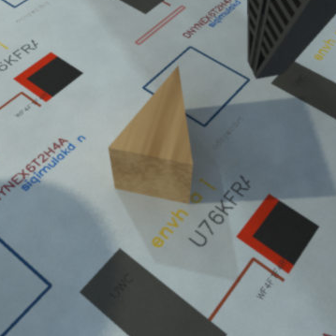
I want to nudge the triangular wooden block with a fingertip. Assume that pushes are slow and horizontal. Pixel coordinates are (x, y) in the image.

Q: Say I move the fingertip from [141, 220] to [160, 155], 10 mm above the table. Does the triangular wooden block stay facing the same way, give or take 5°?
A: Yes.
